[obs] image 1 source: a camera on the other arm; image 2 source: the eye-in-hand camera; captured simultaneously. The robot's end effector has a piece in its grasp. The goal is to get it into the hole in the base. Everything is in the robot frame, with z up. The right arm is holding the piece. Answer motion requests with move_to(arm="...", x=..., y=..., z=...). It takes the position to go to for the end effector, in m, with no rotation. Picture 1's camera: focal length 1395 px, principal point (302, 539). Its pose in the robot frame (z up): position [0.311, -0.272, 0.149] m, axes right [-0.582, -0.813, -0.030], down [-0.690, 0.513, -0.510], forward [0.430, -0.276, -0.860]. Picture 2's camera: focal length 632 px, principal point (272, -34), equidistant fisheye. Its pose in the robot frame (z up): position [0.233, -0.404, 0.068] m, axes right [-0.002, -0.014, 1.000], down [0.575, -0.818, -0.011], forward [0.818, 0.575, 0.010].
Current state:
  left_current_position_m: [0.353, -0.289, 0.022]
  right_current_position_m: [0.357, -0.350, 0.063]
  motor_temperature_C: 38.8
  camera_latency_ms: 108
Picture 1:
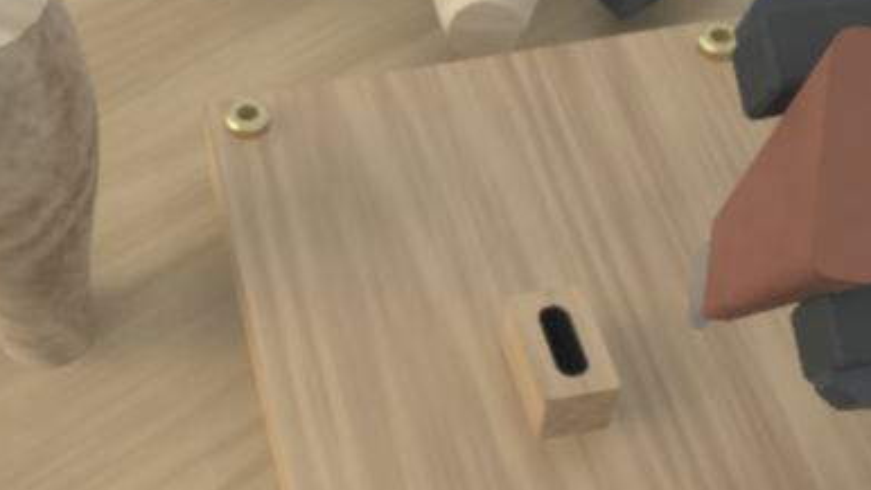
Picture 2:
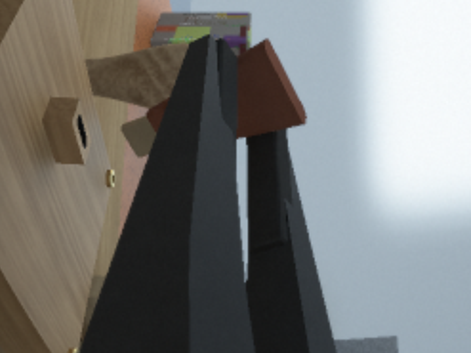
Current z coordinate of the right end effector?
0.063 m
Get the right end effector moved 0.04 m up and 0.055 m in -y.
move_to(arm="right", x=0.357, y=-0.405, z=0.103)
